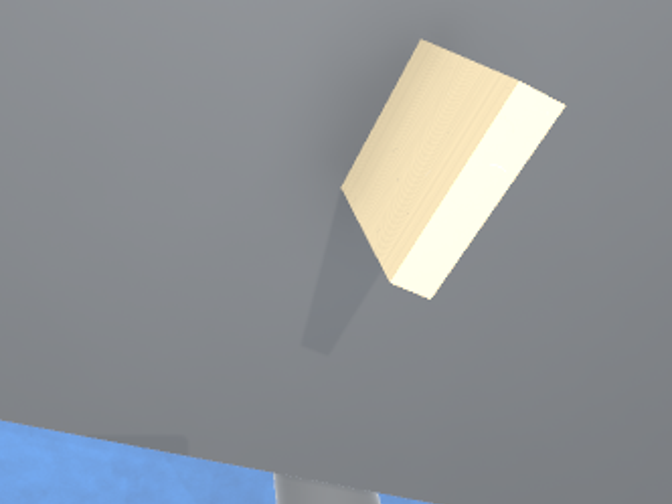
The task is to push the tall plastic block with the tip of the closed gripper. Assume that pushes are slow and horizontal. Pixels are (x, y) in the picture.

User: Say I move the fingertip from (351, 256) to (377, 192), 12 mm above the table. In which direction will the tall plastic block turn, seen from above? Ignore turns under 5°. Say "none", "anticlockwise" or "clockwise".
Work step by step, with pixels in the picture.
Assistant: In the picture, it goes mostly up.
The center of mass is at (425, 156). Projected to the push's height, it's at (401, 133).
The push's line passes through the center of mass.
Pushing up, through the center of mass, slides it with almost no turn.
Answer: none
